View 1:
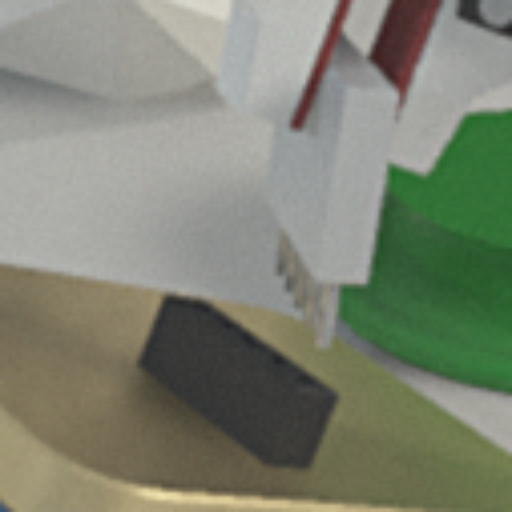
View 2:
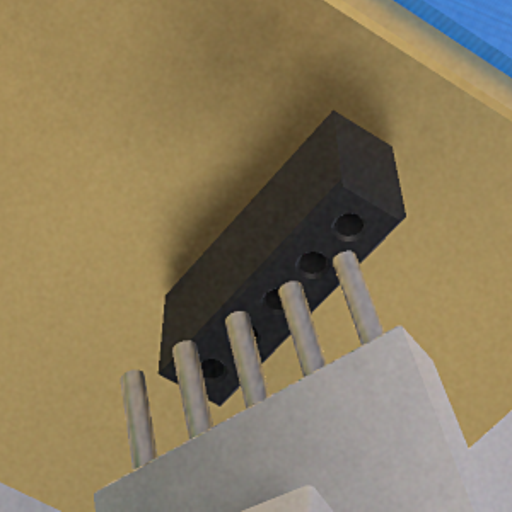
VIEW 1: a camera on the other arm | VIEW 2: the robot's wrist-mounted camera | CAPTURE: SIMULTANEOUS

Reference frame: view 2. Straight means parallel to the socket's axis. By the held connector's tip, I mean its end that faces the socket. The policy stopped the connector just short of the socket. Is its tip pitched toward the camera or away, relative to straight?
Its tip is pitched toward the camera.
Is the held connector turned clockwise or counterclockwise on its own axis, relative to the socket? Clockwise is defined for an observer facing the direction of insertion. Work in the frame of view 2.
Clockwise
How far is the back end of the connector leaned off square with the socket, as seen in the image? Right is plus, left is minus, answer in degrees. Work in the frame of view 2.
12.8°
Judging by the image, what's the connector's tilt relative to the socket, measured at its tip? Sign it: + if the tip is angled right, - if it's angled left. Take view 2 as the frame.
-12.8°
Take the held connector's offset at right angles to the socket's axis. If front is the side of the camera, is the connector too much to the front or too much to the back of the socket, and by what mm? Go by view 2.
Too much to the front, 3.7 mm.
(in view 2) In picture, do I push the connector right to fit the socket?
Yes
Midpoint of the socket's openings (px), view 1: (249, 340)
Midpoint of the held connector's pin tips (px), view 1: (300, 307)
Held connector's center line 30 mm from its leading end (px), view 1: (339, 72)
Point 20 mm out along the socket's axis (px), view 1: (311, 188)
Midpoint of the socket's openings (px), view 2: (277, 301)
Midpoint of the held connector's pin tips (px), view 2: (237, 318)
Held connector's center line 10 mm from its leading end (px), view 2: (266, 436)
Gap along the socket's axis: 5.5 mm
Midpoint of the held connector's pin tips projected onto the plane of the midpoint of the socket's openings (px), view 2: (237, 269)
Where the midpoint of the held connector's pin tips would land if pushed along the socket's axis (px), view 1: (284, 348)
